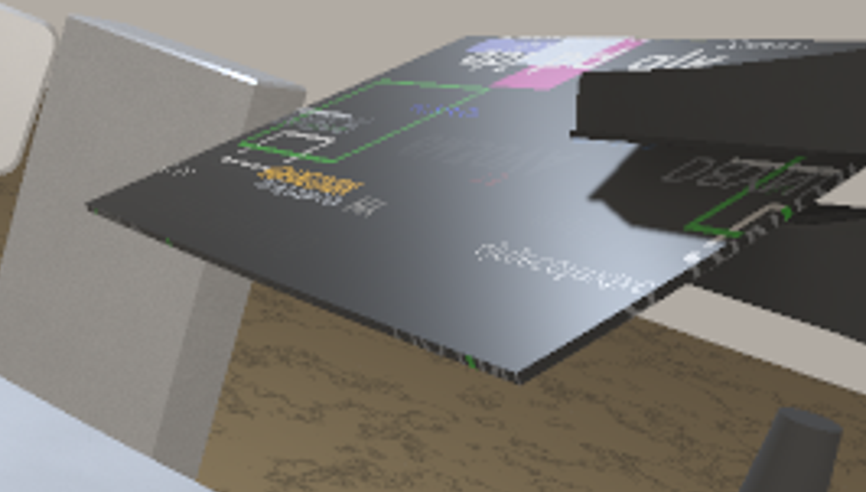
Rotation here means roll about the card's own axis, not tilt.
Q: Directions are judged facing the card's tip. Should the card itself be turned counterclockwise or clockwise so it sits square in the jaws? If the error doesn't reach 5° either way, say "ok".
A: Counterclockwise
